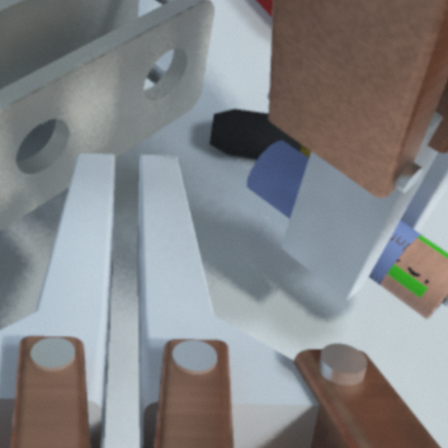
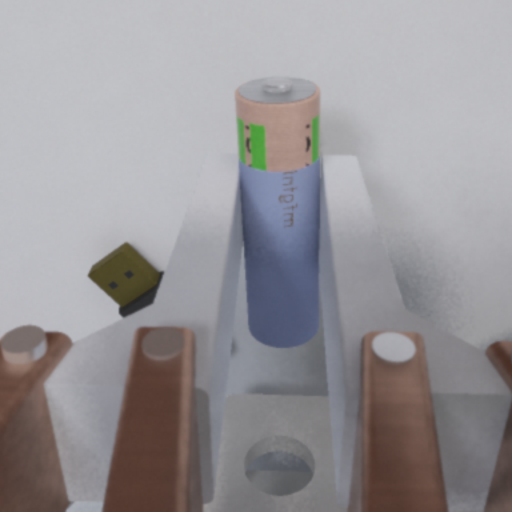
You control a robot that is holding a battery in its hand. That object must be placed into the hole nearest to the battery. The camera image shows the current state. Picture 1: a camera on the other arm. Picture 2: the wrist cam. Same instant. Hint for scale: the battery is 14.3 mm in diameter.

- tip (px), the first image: [264, 164]
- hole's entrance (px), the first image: [166, 75]
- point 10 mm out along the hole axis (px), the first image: [192, 95]
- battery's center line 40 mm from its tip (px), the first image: [407, 265]
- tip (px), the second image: [283, 325]
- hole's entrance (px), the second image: [279, 464]
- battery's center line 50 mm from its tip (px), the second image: [277, 89]
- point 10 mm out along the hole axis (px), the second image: [280, 432]
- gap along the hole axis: 35.7 mm
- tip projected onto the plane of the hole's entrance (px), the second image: [280, 447]
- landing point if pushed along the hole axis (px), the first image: [164, 88]

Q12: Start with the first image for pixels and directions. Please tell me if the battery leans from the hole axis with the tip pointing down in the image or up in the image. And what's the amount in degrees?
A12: down, 2 deg

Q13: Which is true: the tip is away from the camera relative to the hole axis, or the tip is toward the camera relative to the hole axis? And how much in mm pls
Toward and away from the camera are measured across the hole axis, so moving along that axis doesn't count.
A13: away, 3.4 mm

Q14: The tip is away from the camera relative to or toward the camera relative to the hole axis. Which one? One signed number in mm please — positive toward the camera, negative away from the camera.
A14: -3.4

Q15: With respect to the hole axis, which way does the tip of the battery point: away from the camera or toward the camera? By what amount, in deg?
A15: toward, 2 deg

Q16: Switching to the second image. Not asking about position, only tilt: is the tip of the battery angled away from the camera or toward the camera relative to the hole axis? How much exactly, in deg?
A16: 0 deg

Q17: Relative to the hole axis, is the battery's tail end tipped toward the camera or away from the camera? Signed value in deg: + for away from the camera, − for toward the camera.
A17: 0
